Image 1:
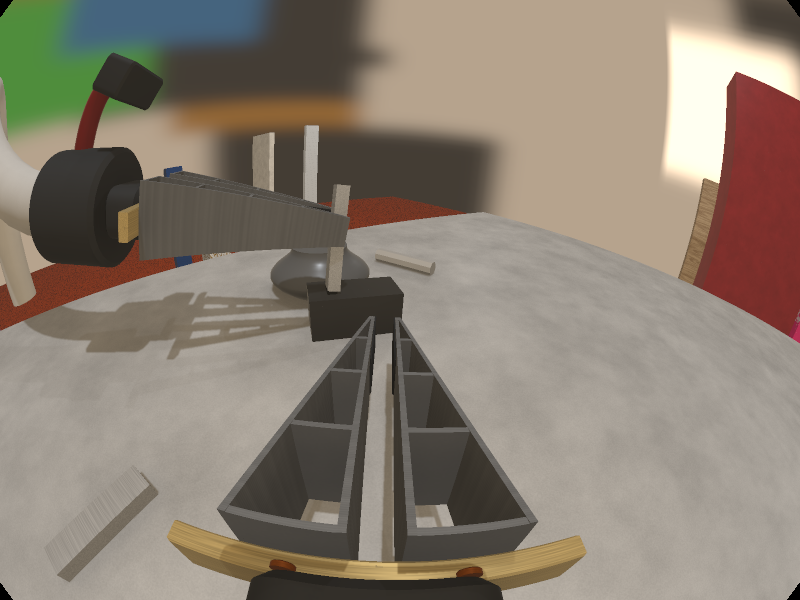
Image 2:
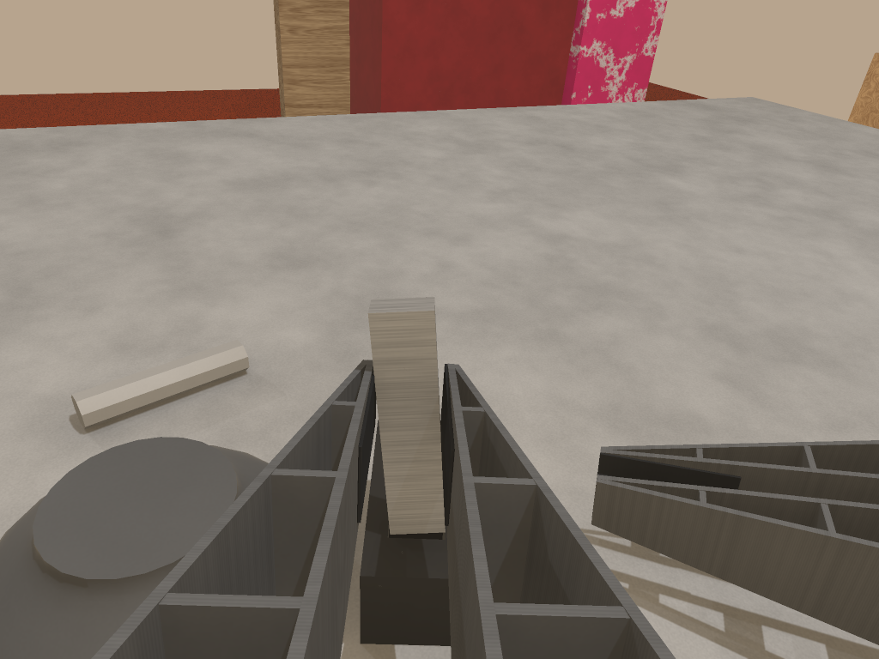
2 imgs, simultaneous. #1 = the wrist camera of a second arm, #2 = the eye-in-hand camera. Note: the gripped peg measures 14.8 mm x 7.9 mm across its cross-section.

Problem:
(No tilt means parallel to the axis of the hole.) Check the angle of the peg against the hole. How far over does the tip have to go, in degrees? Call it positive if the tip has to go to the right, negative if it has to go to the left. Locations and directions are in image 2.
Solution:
-6°
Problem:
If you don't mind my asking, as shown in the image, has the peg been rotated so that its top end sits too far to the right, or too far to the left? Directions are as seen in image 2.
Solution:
Its top end sits 6° too far to the left.
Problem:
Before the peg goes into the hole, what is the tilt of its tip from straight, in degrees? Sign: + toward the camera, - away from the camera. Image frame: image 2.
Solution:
+6°
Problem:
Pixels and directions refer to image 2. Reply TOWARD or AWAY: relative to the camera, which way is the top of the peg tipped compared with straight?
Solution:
AWAY
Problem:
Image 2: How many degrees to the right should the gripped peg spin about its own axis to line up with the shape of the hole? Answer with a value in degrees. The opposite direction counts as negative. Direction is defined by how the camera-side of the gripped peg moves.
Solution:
0
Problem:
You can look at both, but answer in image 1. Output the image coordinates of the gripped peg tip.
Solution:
(332, 287)
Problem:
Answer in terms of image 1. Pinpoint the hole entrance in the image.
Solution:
(332, 289)
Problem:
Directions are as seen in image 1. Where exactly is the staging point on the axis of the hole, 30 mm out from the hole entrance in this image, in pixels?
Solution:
(331, 244)
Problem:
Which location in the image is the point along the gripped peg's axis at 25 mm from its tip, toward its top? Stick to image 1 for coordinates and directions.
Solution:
(335, 249)
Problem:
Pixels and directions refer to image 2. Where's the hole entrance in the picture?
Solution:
(416, 526)
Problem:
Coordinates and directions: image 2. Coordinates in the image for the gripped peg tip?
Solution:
(417, 522)
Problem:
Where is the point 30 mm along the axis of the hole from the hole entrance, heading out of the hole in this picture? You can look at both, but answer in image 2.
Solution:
(422, 443)
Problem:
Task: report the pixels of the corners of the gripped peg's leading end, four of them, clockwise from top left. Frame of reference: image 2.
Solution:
(391, 513), (444, 511), (445, 532), (390, 534)
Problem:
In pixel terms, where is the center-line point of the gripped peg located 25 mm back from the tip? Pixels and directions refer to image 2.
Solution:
(412, 448)
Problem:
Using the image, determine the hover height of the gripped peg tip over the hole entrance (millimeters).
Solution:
1 mm
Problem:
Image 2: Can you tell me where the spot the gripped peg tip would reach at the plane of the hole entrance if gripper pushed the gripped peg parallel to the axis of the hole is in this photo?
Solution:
(417, 526)
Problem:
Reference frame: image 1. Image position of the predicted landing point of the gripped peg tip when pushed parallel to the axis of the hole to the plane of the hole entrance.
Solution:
(332, 289)
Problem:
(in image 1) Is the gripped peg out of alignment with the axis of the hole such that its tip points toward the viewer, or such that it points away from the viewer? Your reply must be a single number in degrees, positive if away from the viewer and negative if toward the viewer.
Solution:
-7
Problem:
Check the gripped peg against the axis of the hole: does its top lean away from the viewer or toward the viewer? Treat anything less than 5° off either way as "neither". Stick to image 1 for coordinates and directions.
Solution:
Away
